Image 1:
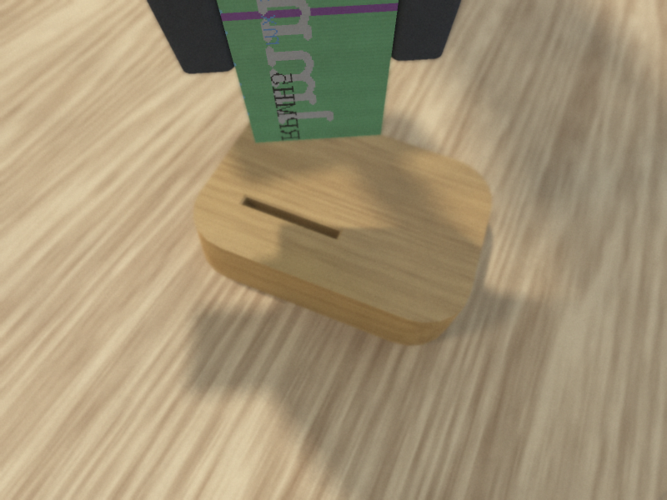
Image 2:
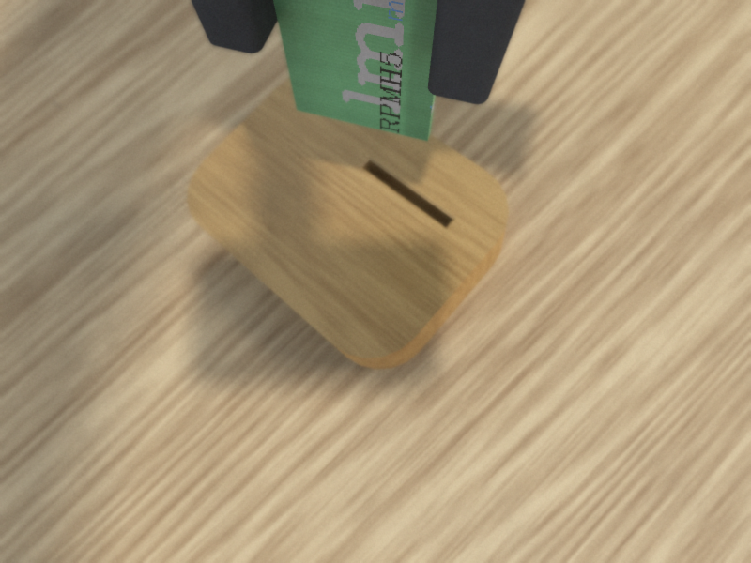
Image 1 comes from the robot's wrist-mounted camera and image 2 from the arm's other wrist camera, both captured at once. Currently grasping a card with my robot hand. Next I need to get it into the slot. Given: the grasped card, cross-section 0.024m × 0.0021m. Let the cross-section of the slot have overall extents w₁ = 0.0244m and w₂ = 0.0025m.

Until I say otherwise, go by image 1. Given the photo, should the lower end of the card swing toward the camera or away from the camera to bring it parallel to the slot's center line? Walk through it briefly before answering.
If it were straight, the card would be seen about 46° from end-on
It's seen about 38° from end-on
Its top leans 46 - 38 = 8° toward the camera, so its lower end points away from the camera
Answer: toward
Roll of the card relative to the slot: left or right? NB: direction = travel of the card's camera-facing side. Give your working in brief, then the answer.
Across its lower end, its midline runs from (255, 139) to (380, 131)
Matched to the slot, that would run from (261, 117) to (377, 153)
So it's rolled about 25° right
Answer: right
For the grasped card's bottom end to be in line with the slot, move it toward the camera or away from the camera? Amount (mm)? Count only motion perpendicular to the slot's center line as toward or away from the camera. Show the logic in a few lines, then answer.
Image 1: lower end at (318, 135), slot at (290, 216)
Image 2: lower end at (363, 121), slot at (406, 191)
Let g be the gap along the axis, d the offset away from image 1's camera, and s the offset to the right in image 1
s ≈ 5.0 mm
In image 1 it looks 15.7 mm out along the axis: 0.58 g + 0.81 d - 0.03 s = 15.7
In image 2 it looks 13.4 mm out along the axis: 0.48 g - 0.76 d + 0.44 s = 13.4
Solving: g = 25.5 mm, d = 1.3 mm
Answer: toward, 1.3 mm
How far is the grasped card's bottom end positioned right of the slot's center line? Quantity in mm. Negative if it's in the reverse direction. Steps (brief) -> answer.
Lower end at (318, 135), slot at (290, 216)
Gap along the axis ≈ 25.4 mm
Pushed straight in, it lands at (311, 213)
Its miss has a component of 20.9 px right
Scale that way ≈ 4.22 px/mm
Offset = 20.9 / 4.22 = 5.0 mm
Answer: 5.0
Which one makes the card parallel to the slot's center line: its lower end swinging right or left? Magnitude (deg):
left, 6°
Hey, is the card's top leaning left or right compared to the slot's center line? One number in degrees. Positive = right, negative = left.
-6
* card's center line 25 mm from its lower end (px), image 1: (310, 23)
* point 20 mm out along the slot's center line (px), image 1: (291, 158)
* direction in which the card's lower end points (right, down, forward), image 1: [0.01, 0.40, 0.91]
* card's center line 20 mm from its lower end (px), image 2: (358, 23)
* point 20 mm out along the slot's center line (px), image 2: (395, 139)
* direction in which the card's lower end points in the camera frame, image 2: [0.01, 0.40, 0.91]
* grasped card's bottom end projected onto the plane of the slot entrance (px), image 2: (383, 190)
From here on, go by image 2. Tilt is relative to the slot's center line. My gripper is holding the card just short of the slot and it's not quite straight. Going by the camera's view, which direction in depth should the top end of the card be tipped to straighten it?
Toward the camera
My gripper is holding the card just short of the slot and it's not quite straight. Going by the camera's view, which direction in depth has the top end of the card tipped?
Away from the camera
